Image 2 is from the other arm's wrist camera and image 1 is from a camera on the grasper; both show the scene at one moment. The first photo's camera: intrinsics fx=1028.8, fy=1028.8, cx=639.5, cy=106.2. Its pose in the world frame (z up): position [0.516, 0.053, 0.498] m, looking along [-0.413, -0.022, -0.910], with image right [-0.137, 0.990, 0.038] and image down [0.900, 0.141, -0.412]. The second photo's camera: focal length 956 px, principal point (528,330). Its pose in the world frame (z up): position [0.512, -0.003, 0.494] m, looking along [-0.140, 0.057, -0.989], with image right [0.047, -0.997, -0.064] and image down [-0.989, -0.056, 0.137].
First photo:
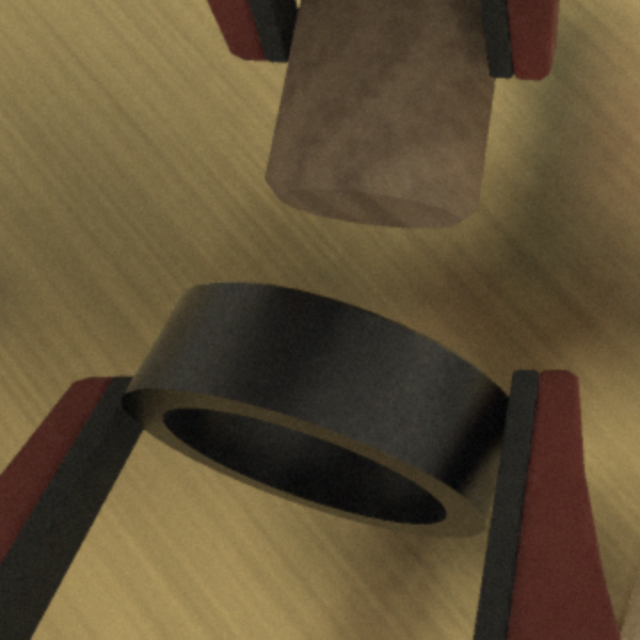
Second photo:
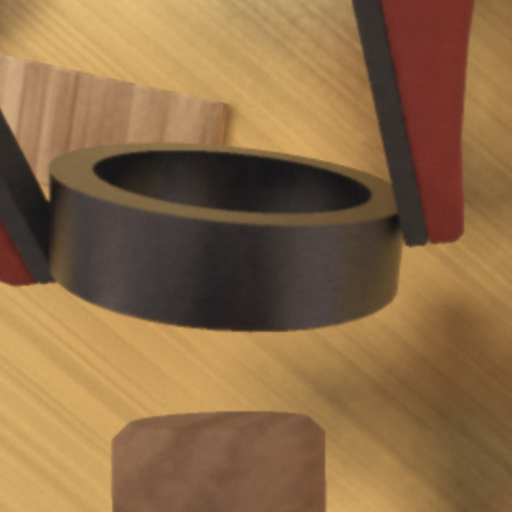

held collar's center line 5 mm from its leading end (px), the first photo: (326,424)
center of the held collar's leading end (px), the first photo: (351,367)
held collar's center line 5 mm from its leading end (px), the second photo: (235,220)
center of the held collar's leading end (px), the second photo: (232,273)
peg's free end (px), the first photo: (371,210)
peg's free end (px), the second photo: (221,419)
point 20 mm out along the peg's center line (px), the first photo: (330,454)
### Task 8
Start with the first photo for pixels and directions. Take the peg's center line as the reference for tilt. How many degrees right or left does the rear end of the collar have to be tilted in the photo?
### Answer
14° right.
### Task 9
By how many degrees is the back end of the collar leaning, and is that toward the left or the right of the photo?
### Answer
14°, toward the left.
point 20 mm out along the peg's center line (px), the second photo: (220,194)
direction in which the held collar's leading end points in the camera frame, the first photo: [0.25, -0.78, 0.57]
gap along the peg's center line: 13 mm
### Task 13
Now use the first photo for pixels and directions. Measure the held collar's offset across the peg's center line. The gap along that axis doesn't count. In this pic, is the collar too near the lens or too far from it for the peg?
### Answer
Too far
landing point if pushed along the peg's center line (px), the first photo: (376,216)
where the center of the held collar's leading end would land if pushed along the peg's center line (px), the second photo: (233,416)
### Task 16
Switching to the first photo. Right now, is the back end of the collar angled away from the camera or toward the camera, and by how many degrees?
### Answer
Toward the camera, 15 degrees
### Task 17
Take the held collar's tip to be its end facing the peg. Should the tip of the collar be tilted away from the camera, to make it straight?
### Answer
No
